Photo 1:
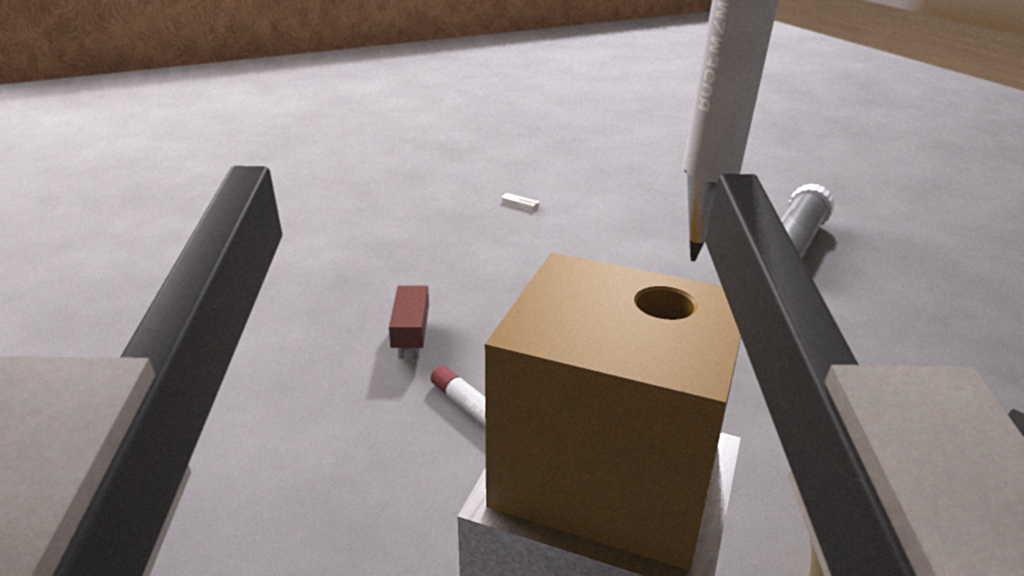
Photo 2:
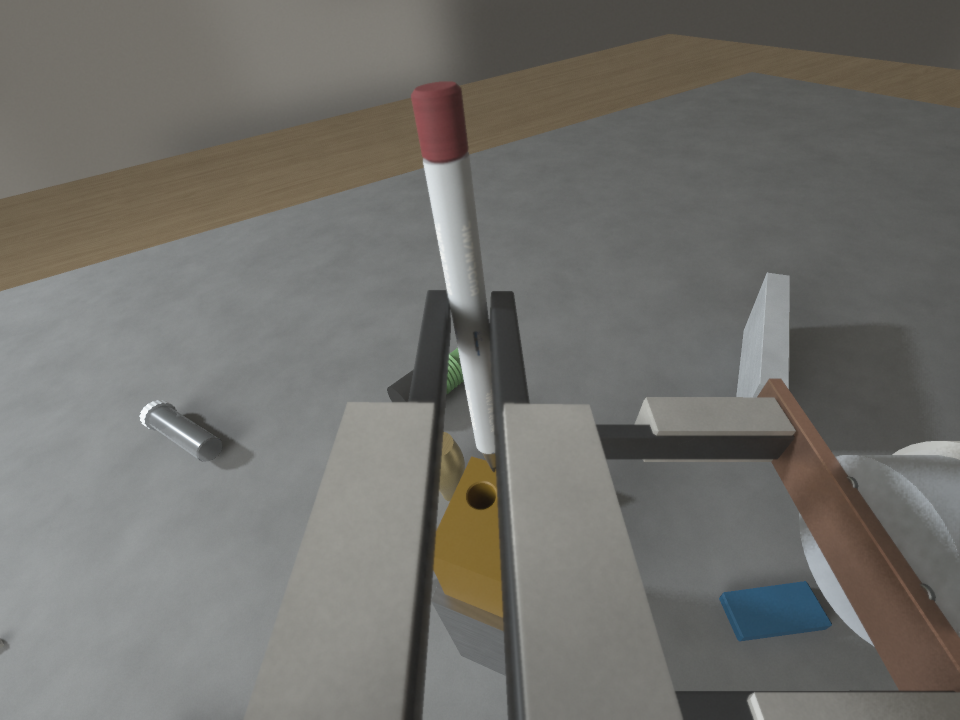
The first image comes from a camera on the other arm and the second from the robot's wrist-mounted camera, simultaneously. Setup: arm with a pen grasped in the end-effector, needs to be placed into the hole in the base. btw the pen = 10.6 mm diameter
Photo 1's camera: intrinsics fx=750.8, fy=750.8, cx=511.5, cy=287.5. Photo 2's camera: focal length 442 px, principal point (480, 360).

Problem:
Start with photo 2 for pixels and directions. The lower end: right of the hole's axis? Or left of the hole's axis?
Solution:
Right

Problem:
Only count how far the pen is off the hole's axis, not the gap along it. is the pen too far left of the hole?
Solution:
no

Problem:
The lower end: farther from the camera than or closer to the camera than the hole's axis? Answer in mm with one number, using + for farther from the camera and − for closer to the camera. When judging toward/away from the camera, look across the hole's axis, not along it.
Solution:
1.6

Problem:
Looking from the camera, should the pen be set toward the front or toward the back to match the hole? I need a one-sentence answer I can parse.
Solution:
It should be set toward the front.

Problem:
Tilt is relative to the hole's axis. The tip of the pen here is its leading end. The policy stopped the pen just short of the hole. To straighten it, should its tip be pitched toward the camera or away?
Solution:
Its tip should be pitched away from the camera.

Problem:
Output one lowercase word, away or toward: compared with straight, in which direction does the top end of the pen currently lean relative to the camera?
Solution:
away

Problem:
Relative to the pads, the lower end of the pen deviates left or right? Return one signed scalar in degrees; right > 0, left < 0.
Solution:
8

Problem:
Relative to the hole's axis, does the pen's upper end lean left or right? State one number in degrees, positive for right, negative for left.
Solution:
0

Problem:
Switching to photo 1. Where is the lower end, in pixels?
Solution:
(693, 260)

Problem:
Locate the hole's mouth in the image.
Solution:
(665, 302)

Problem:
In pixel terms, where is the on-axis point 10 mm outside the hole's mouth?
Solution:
(671, 262)

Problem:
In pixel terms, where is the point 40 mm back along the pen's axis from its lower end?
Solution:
(732, 61)

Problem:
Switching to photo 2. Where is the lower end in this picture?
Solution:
(493, 471)

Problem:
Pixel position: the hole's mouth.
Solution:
(481, 495)

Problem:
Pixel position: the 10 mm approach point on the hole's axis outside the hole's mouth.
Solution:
(479, 483)

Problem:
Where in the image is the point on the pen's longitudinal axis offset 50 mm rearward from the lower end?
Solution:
(481, 387)

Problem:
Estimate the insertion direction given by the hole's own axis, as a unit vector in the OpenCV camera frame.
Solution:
[0.11, 0.71, 0.69]

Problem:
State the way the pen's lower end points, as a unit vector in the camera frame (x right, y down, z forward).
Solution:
[0.11, 0.74, 0.67]

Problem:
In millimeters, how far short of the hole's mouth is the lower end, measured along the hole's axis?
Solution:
14.4 mm

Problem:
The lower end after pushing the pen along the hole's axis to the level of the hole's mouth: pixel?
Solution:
(496, 488)

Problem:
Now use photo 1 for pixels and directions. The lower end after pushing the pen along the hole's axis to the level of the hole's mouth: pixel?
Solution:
(683, 319)

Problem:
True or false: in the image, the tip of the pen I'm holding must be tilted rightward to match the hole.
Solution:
True

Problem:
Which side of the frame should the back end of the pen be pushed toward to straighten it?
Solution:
Left
